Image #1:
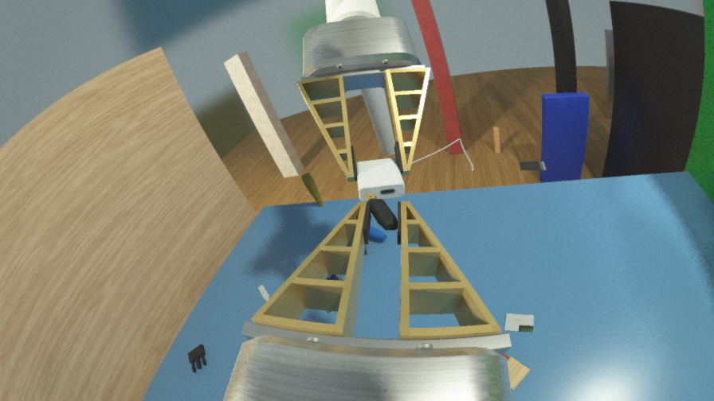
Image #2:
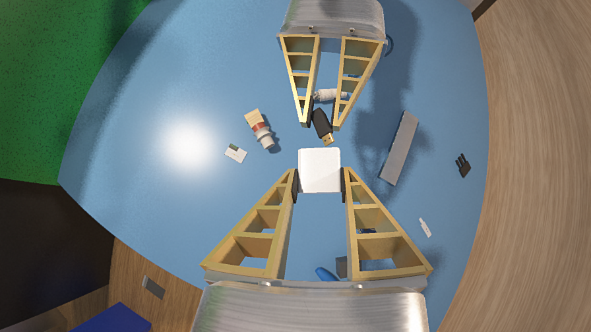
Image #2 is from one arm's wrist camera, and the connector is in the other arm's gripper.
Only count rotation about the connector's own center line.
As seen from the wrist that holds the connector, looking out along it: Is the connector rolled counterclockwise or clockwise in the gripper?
clockwise
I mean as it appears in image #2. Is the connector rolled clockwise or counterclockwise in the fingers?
counterclockwise
